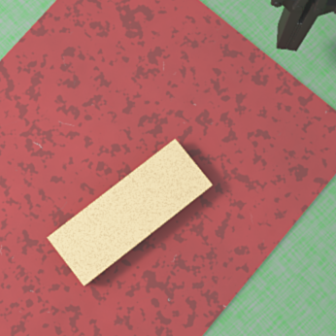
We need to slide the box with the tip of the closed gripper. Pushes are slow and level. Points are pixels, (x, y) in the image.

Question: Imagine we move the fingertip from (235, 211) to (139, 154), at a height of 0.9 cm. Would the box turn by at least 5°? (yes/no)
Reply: yes
